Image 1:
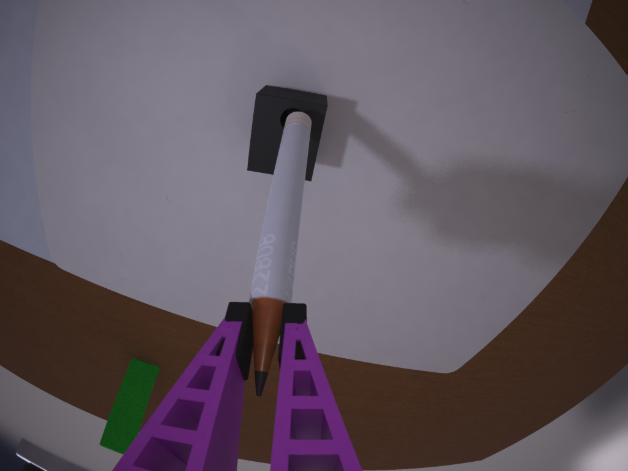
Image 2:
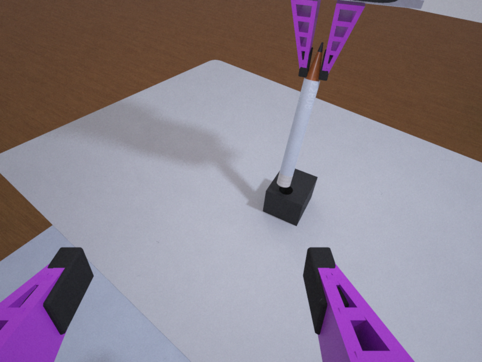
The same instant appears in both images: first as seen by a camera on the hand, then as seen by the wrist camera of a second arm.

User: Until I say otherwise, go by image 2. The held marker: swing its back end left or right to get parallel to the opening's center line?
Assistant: Left
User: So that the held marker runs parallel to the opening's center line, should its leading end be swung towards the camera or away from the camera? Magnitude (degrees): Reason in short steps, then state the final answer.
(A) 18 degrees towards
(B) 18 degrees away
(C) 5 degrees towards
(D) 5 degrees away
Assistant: Leading end at (283, 184)
50 mm back along its center line: (295, 140)
If it were straight, that would be at (290, 147)
The difference has a component of 9.4 px away from the camera
At about 0.62 px/mm, that's 9.4 / 0.62 = 15.2 mm
Its back end leans asin(15.2 / 50) = 18° that way, so its leading end points towards the camera
Answer: B
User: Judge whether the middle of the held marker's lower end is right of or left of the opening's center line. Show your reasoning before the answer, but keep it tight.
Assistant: Leading end at (283, 184), opening at (285, 189)
Gap along the axis ≈ 7.4 mm
Pushed straight in, it lands at (282, 189)
Its miss has a component of 3.8 px left
Scale that way ≈ 0.93 px/mm
Offset = 3.8 / 0.93 = 4.1 mm
Answer: Left
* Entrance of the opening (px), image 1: (292, 120)
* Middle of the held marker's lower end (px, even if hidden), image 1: (298, 121)
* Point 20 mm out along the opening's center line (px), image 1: (289, 129)
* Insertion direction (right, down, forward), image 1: [0.02, -0.58, 0.81]
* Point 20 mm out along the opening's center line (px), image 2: (288, 176)
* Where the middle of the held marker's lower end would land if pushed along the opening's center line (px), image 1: (299, 118)
